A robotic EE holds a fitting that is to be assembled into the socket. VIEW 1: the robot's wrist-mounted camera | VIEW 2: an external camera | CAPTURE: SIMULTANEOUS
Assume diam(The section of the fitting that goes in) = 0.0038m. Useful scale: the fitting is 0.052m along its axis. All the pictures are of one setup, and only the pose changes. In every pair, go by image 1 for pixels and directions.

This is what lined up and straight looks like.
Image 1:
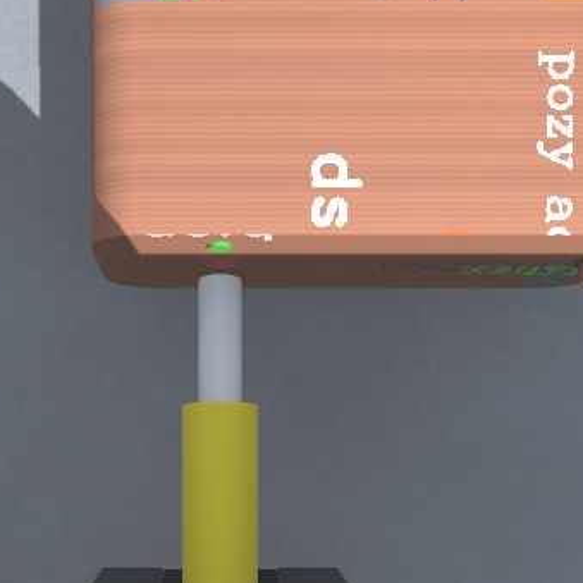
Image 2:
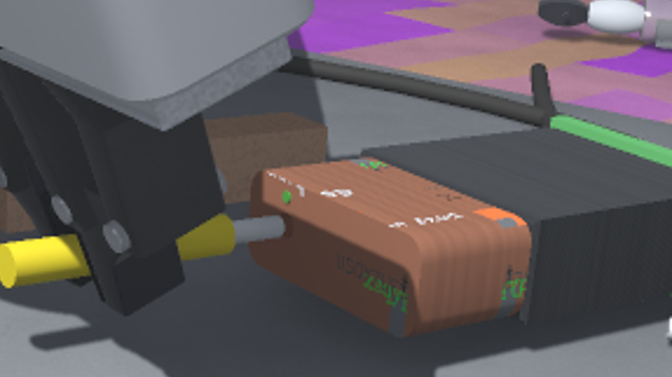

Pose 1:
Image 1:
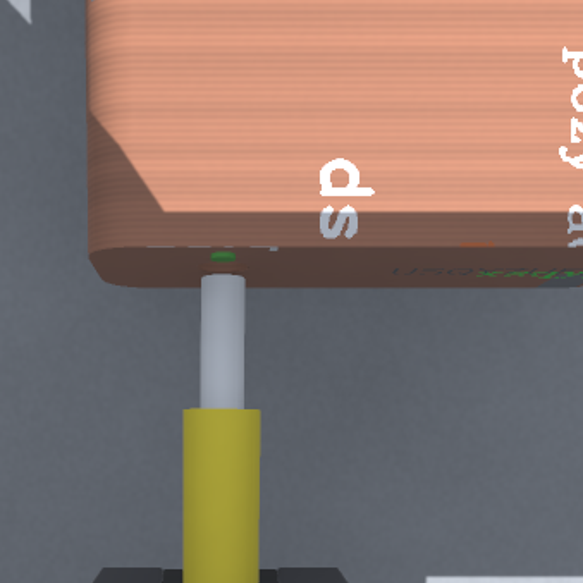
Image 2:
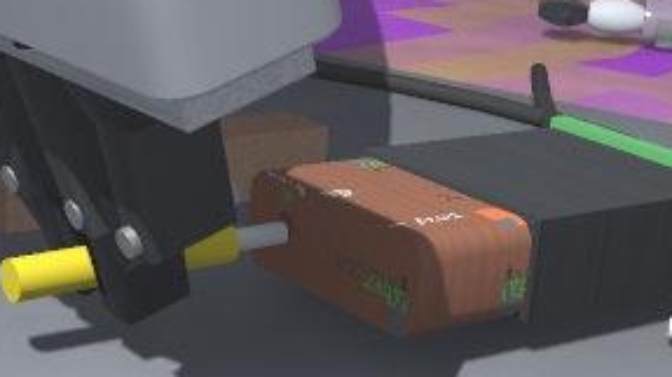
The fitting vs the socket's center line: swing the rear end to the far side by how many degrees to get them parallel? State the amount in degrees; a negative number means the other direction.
-2
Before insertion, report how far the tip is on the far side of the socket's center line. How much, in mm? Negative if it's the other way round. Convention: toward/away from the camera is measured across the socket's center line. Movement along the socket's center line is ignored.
1
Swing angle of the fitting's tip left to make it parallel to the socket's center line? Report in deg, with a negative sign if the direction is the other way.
0
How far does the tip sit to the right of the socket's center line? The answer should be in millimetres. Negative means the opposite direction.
0
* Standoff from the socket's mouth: 1 mm

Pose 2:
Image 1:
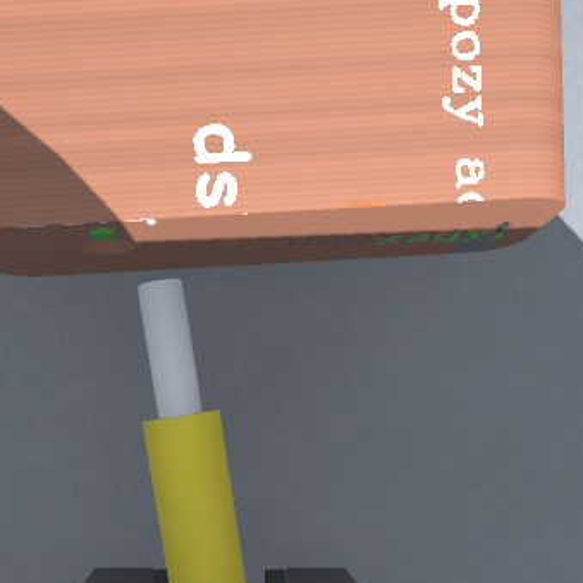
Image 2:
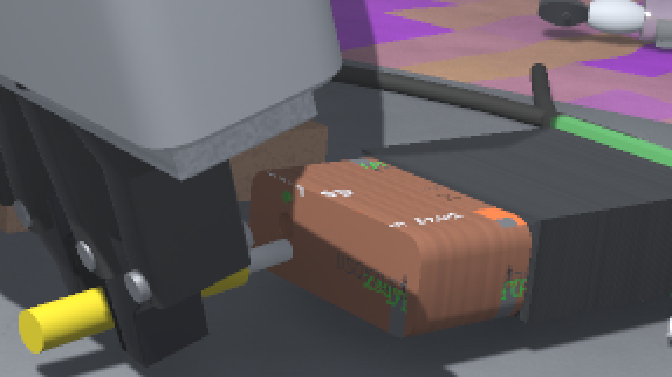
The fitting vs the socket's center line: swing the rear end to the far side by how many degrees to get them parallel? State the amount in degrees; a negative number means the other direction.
-5
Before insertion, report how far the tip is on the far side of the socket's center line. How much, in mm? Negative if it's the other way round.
3
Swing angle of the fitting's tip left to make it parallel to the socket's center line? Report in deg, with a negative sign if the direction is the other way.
-6
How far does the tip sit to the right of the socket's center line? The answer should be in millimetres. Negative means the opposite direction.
4
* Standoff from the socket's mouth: 2 mm
